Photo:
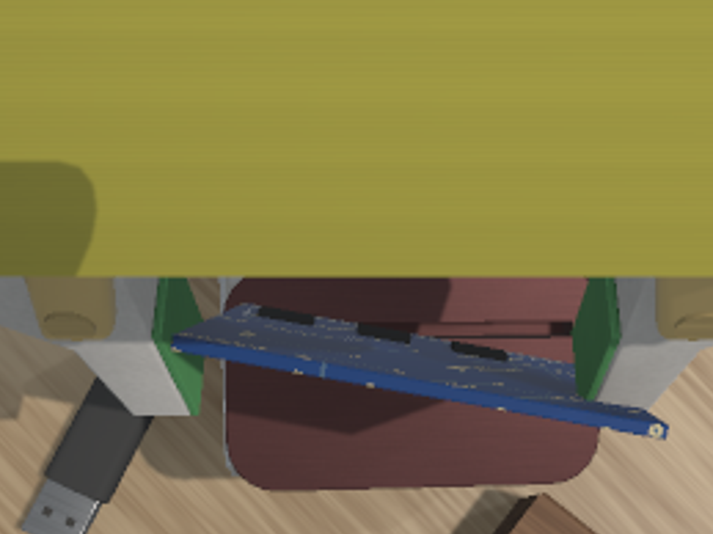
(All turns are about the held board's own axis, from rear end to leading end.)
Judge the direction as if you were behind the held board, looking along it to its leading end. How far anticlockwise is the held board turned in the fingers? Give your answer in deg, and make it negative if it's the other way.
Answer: -11
